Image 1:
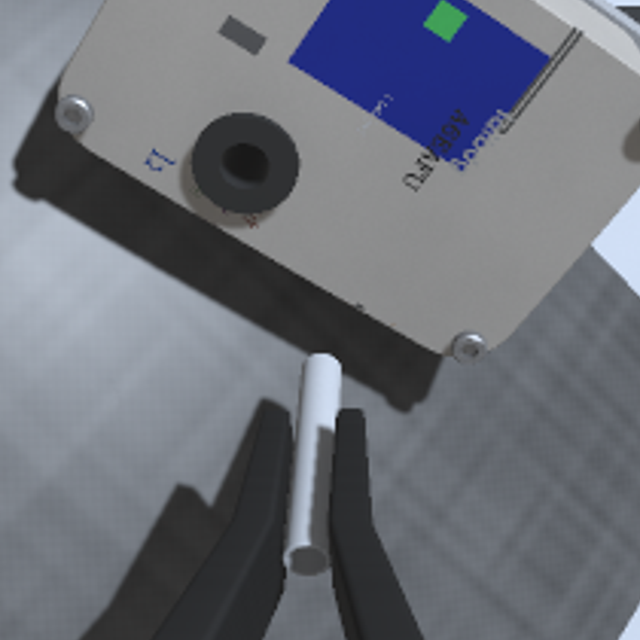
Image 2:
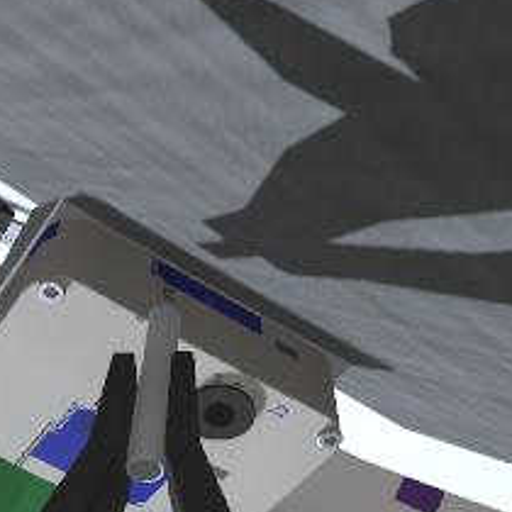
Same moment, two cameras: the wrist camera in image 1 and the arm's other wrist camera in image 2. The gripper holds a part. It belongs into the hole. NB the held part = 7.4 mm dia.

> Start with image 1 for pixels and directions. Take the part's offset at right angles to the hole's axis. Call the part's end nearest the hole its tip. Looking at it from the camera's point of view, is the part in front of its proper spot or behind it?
behind
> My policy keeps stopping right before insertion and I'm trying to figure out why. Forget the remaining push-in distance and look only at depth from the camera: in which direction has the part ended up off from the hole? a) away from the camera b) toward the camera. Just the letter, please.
a
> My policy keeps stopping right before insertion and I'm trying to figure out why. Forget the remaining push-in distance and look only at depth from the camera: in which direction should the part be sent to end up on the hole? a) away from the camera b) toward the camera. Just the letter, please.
b
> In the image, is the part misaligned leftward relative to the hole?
No
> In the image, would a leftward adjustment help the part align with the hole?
Yes
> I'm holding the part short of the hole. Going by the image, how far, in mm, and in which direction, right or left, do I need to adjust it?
20.0 mm, left
